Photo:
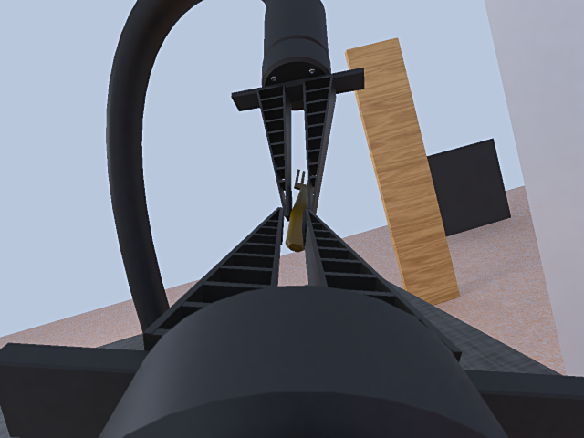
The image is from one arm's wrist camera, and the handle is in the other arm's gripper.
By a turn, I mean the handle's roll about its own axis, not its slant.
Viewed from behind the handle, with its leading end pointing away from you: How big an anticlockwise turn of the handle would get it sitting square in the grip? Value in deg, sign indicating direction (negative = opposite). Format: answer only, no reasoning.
-26.5

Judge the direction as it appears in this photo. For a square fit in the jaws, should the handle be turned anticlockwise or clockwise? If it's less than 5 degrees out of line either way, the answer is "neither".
Anticlockwise

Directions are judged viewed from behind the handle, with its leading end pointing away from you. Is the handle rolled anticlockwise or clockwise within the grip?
Anticlockwise
